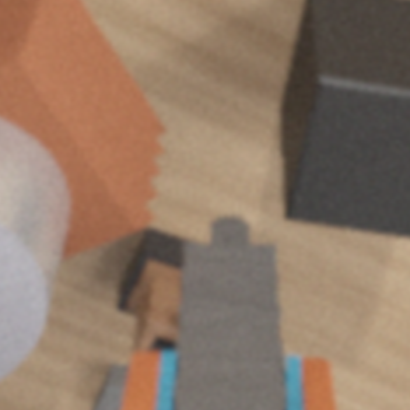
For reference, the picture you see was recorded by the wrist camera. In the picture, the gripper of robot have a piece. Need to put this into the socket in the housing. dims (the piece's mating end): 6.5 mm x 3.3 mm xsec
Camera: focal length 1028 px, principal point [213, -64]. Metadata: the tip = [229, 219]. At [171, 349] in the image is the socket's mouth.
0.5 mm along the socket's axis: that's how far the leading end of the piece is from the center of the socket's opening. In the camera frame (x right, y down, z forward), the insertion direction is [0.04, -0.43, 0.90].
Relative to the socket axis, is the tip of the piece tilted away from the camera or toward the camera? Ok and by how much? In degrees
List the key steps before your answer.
If it were straight, the piece would be seen about 41° from end-on
It's seen about 35° from end-on
Its rear end leans 41 - 35 = 6° toward the camera, so its tip points away from the camera
Answer: Away, 6 degrees
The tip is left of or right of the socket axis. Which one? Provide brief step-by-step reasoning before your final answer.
Tip at [229, 219], socket at [171, 349]
Gap along the axis ≈ 0.5 mm
Pushed straight in, it lands at [230, 217]
Its miss has a component of 49.9 px right
Scale that way ≈ 5.76 px/mm
Offset = 49.9 / 5.76 = 8.7 mm
Answer: Right
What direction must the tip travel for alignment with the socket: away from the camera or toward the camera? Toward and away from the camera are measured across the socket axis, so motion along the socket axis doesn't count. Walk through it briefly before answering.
Tip at [229, 219], socket at [171, 349]
Gap along the axis ≈ 0.5 mm
Pushed straight in, it lands at [230, 217]
Its miss has a component of 135.2 px toward the camera
Scale that way ≈ 4.35 px/mm
Offset = 135.2 / 4.35 = 31.1 mm
Answer: Away
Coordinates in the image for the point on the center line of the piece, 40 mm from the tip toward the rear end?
[229, 403]
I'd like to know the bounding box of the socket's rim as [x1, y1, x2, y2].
[150, 336, 192, 361]
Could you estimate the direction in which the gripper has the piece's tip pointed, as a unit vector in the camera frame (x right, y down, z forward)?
[0.02, -0.34, 0.94]
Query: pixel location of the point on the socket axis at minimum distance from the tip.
[171, 351]
